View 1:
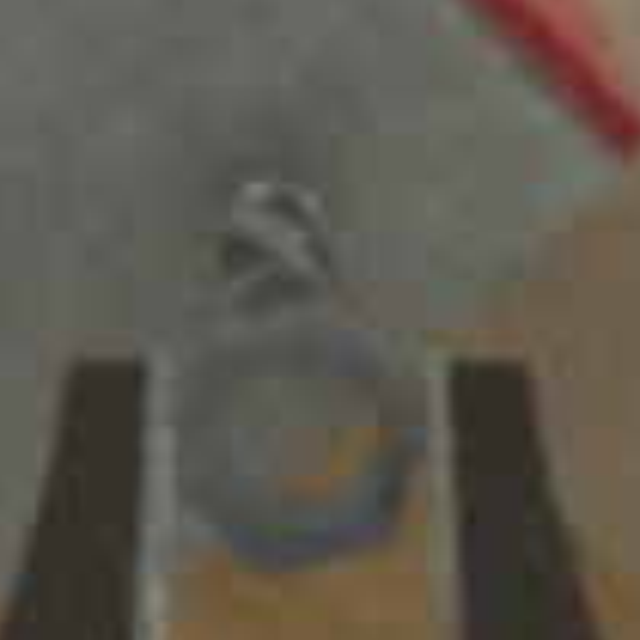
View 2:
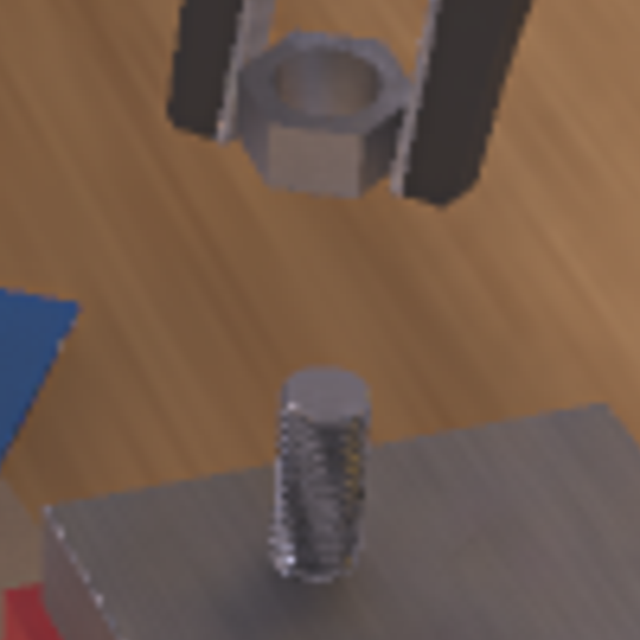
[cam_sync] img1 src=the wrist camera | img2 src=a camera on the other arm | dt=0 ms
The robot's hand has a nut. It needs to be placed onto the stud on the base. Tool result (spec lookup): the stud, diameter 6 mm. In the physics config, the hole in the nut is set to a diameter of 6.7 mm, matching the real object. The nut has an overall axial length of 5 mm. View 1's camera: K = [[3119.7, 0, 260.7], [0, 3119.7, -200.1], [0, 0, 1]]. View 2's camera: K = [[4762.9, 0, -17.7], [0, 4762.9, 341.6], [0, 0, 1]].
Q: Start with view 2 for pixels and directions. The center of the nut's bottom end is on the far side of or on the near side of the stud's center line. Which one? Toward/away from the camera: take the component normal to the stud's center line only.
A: near side
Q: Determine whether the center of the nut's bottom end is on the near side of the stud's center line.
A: yes
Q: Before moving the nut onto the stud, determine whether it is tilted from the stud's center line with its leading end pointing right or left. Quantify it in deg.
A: 0 degrees
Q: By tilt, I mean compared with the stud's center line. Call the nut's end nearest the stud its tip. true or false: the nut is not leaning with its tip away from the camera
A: false
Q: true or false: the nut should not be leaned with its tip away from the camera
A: true
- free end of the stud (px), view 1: [282, 321]
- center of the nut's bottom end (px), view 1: [298, 416]
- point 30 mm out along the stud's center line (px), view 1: [303, 586]
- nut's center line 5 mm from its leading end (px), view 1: [298, 450]
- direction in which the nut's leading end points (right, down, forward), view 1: [0.01, -0.08, 1.00]
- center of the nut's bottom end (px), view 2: [324, 148]
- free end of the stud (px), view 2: [326, 391]
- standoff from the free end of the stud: 20.3 mm
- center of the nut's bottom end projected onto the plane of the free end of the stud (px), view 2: [305, 416]
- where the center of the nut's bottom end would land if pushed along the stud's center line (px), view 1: [285, 258]
